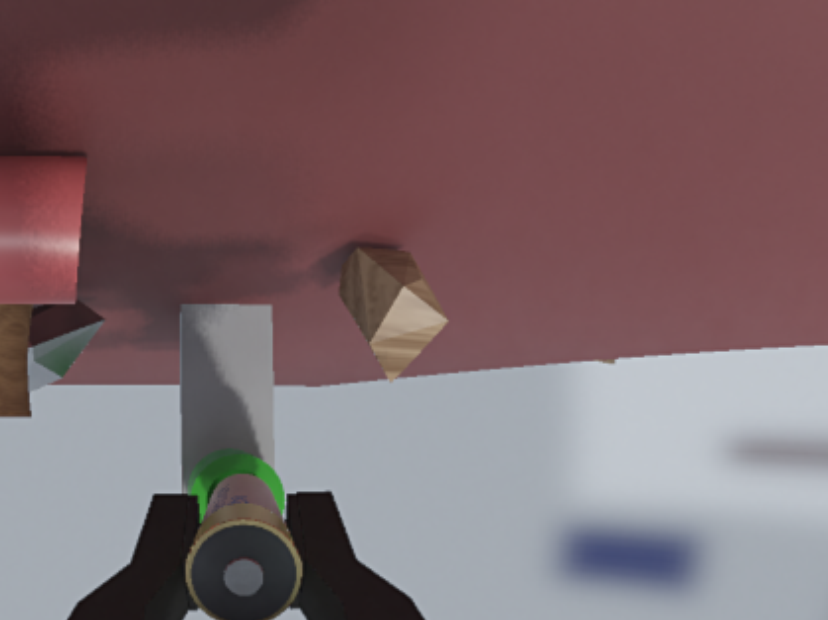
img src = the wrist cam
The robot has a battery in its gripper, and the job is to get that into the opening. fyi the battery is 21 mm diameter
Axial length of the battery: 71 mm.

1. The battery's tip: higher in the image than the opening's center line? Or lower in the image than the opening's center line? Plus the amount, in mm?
Higher, 0.6 mm
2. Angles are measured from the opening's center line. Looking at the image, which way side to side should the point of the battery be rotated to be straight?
Left
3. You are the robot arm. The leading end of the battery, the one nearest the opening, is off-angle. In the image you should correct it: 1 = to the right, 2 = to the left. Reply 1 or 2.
2
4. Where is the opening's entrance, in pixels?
[238, 501]
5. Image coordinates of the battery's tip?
[242, 505]
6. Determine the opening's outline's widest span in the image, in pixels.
64 px
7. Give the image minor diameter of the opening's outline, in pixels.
62 px
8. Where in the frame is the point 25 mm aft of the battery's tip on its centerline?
[242, 521]
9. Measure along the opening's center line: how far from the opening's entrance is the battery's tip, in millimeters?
Hard to tell from nearly end-on: roughly 4 to 21 mm. A look from the side would help.
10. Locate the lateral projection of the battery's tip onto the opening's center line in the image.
[242, 507]
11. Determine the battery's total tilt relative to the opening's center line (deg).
8°
